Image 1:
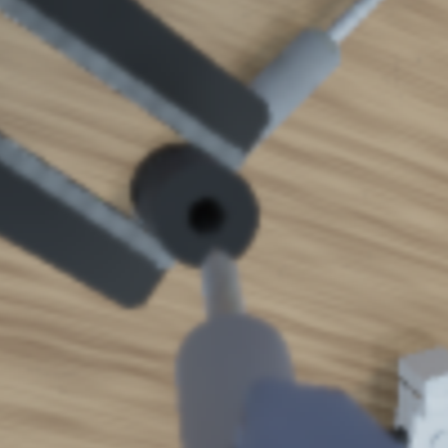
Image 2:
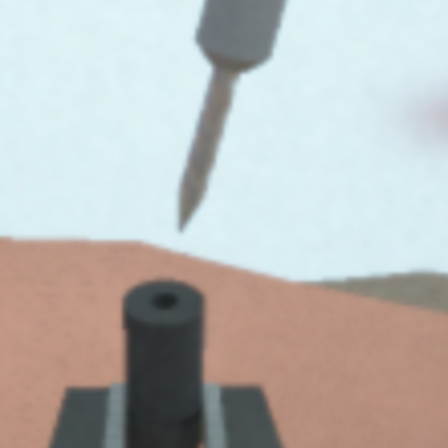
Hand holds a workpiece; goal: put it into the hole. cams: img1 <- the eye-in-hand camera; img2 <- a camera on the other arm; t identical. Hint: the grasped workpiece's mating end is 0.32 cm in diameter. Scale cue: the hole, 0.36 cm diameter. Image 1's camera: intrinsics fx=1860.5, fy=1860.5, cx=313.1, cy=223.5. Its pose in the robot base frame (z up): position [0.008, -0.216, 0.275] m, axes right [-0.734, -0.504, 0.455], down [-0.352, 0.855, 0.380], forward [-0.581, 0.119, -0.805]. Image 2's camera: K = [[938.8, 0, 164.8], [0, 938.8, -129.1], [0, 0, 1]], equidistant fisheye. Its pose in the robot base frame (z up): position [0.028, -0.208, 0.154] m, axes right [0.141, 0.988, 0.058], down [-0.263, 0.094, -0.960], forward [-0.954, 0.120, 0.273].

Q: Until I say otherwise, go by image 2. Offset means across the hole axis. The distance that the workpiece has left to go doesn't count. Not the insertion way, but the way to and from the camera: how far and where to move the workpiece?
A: 0.9 mm closer to the camera
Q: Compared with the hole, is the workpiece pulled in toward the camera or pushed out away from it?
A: Pushed out
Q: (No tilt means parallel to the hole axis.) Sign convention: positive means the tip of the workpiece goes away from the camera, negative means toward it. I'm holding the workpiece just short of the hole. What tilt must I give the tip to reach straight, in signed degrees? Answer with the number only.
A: 5.6
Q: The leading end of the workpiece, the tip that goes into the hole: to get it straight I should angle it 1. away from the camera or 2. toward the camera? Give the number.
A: 1
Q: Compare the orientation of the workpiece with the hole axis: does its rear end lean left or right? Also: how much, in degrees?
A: right, 14.3°
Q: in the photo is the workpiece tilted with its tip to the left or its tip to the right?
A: left
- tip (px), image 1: [216, 251]
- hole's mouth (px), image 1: [206, 216]
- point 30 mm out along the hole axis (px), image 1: [255, 260]
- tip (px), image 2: [179, 232]
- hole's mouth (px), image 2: [164, 301]
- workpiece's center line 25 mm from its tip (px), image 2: [237, 31]
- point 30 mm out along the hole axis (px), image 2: [164, 70]
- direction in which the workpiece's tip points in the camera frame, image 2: [-0.25, 0.97, 0.04]
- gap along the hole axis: 9.2 mm
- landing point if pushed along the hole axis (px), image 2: [179, 297]
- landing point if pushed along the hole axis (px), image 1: [203, 238]
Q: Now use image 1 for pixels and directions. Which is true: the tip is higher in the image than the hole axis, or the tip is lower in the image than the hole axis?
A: lower
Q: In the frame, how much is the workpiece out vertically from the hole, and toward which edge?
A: 2.0 mm, toward the bottom edge
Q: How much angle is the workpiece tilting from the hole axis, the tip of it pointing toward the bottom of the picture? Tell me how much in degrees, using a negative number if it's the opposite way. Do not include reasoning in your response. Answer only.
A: -14.8
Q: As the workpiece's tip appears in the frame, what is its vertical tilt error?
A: Tip tilted up
